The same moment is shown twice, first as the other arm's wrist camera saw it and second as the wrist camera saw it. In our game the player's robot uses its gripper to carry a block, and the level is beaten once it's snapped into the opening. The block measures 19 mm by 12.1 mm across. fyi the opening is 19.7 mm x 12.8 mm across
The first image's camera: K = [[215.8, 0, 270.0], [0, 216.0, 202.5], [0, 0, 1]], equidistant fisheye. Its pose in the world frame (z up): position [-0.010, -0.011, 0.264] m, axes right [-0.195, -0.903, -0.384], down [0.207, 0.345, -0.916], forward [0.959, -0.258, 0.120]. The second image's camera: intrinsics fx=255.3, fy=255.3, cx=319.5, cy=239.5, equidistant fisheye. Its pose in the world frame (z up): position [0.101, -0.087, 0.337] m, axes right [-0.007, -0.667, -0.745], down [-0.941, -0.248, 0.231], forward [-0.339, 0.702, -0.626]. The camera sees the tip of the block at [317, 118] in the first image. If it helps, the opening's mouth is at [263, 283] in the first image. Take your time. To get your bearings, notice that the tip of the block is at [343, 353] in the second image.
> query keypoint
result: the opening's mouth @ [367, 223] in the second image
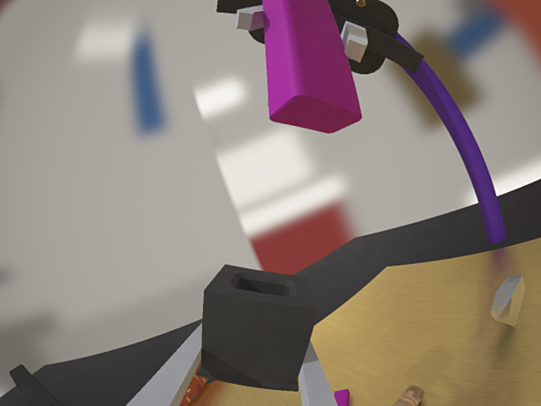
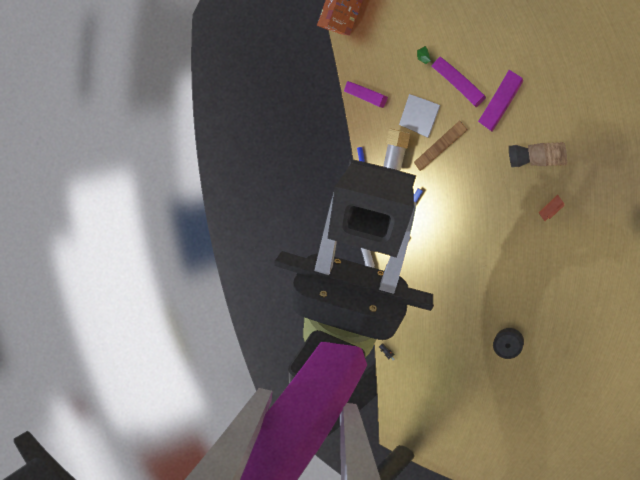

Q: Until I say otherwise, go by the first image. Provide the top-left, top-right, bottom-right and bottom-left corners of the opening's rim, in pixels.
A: [240, 273], [289, 281], [291, 294], [234, 285]
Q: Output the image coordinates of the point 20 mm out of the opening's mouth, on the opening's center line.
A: [272, 230]
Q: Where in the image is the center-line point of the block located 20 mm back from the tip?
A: [306, 52]
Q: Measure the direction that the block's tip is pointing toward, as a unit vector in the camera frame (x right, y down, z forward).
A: [0.05, 1.00, -0.07]
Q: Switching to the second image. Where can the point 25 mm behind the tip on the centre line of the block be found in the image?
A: [311, 402]
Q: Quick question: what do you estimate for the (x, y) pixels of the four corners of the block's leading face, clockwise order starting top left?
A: [319, 340], [361, 346], [368, 366], [328, 360]
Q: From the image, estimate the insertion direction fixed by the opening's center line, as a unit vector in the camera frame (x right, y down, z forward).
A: [0.31, -0.55, 0.78]
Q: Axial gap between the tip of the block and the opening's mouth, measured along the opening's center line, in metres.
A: 0.0495 m
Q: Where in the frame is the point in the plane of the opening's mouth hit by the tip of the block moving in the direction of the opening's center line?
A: [366, 274]
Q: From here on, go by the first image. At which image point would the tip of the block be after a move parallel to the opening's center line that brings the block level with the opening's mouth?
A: [281, 333]
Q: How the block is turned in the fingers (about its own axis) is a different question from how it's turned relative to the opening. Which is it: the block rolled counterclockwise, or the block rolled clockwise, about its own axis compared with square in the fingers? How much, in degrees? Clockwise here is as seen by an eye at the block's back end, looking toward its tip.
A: 28° counterclockwise
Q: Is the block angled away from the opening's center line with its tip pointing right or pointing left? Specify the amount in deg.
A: 12° right
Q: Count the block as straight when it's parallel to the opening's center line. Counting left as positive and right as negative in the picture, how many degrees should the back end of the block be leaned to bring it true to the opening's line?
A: -12°
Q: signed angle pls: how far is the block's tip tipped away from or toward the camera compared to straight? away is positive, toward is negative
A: -4°
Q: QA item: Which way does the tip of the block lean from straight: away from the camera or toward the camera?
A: The tip leans 4° toward the camera.
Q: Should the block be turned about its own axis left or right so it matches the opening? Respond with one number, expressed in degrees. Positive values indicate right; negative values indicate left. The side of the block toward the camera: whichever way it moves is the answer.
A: -30
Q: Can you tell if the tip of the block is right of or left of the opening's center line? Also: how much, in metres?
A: 0.0076 m right
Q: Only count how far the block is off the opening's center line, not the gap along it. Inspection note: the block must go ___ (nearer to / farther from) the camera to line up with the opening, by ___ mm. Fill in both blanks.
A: Farther from, 29.8 mm
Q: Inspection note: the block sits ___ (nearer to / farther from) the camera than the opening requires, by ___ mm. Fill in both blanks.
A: Nearer to, 29.8 mm
